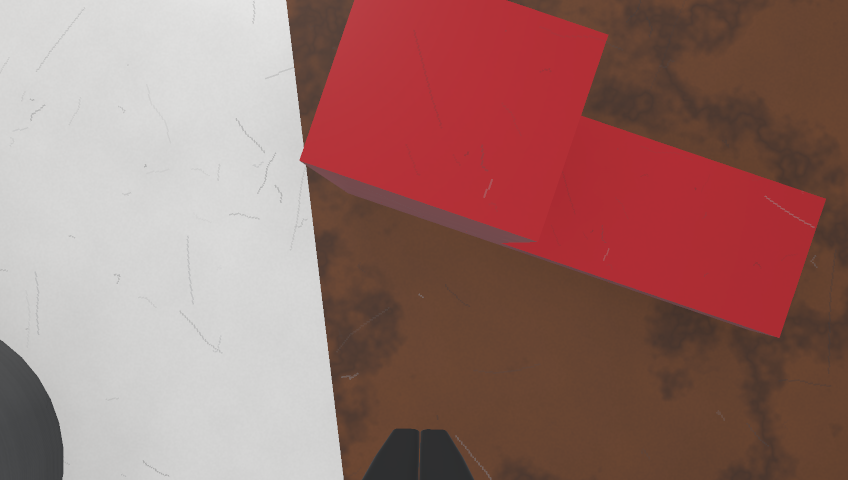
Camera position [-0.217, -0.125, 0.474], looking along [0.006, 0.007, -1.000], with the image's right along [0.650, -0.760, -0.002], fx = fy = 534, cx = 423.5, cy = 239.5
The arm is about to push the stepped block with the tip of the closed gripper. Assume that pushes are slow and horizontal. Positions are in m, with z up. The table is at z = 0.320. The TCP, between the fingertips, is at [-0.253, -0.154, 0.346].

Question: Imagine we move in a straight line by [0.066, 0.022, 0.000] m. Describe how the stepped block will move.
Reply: It slides, and turns counterclockwise by about 20° (seen from above).
